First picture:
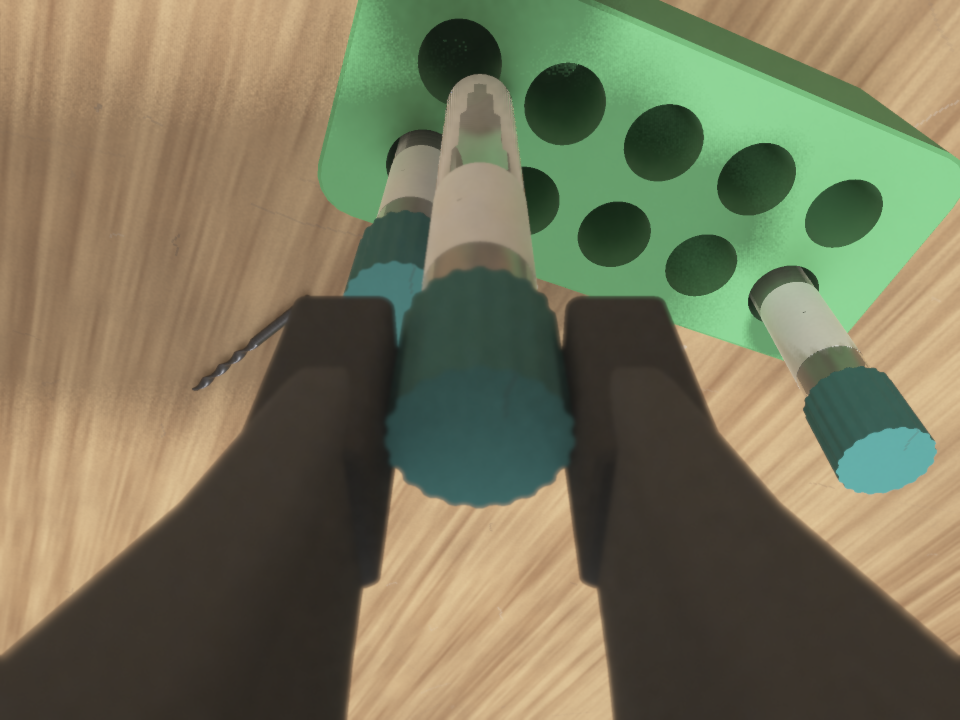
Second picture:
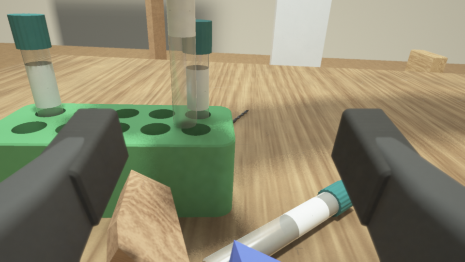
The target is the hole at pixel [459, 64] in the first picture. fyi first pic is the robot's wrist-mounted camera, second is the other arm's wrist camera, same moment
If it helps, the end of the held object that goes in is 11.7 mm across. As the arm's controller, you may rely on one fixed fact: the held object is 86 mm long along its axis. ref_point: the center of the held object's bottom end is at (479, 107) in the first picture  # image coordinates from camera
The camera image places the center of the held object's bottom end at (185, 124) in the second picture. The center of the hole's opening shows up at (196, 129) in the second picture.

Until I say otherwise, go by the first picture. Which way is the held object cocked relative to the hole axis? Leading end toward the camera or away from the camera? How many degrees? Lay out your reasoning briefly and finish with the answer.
Leading end at (479, 107)
50 mm back along its center line: (479, 232)
If it were straight, that would be at (475, 242)
The difference has a component of 9.9 px toward the camera
At about 7.58 px/mm, that's 9.9 / 7.58 = 1.3 mm
Its rear end leans asin(1.3 / 50) = 1° that way, so its leading end points away from the camera
Final answer: Away, 1°
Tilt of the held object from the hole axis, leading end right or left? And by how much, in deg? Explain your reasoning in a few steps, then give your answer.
Leading end at (479, 107)
50 mm back along its center line: (479, 232)
If it were straight, that would be at (475, 242)
The difference has a component of 3.6 px right
At about 8.42 px/mm, that's 3.6 / 8.42 = 0.4 mm
Its rear end leans asin(0.4 / 50) = 0° that way
Final answer: 0°
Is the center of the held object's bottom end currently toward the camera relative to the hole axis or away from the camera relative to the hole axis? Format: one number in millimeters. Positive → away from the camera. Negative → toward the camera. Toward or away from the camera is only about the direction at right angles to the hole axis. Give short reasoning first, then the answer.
The first picture: leading end at (479, 107), hole at (459, 64)
The second picture: leading end at (185, 124), hole at (196, 129)
Let g be the gap along the axis, d the offset away from the first picture's camera, and s the offset to the right in the first picture
s ≈ 4.0 mm
In the first picture it looks 6.5 mm out along the axis: 0.25 g + 0.97 d - 0.06 s = 6.5
In the second picture it looks 2.7 mm out along the axis: 0.91 g + 0.41 d - 0.09 s = 2.7
Solving: g = 0.3 mm, d = 6.9 mm
Final answer: 6.9
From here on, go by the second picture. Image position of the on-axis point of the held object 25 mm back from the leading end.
(183, 75)
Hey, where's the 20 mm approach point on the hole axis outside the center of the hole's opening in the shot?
(195, 89)
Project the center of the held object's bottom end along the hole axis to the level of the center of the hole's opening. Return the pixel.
(185, 124)
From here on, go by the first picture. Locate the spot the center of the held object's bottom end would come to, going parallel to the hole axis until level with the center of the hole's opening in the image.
(479, 106)
